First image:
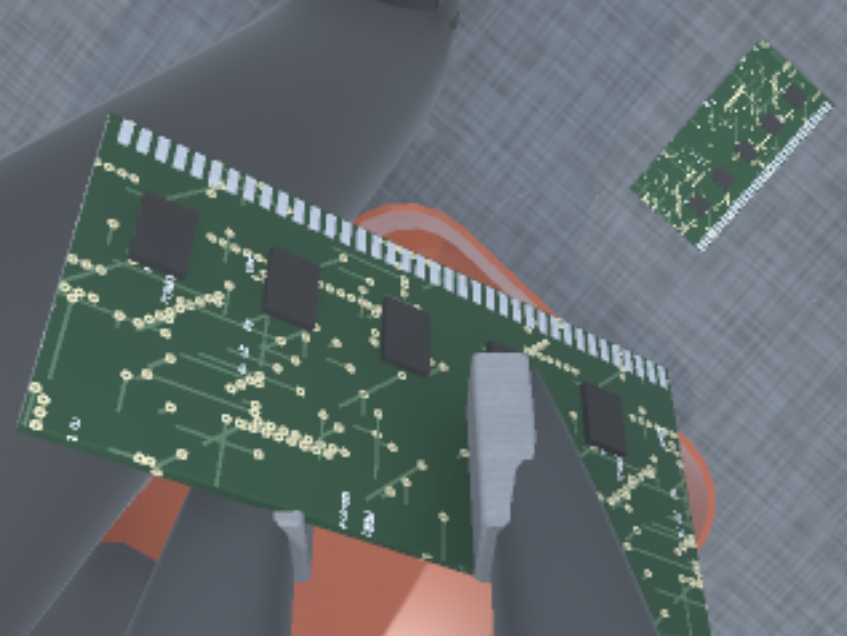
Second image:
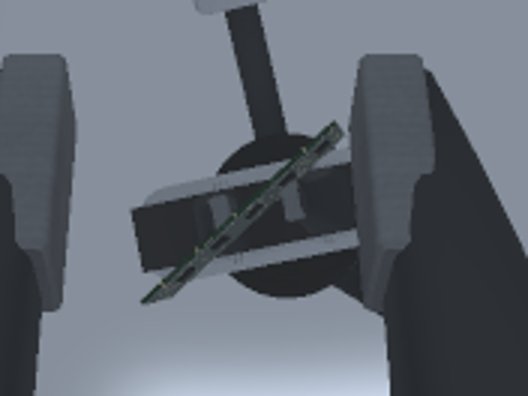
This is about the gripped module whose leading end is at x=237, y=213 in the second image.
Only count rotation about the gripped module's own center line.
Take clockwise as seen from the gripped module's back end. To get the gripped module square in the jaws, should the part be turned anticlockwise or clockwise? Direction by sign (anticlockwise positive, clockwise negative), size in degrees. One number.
31
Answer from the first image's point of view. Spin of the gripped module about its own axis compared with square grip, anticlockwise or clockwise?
Clockwise
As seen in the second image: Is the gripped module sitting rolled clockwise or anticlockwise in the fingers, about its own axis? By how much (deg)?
Anticlockwise, 31°
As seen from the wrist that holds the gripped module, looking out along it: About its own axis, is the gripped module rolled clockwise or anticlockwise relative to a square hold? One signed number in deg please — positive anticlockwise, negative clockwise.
-31
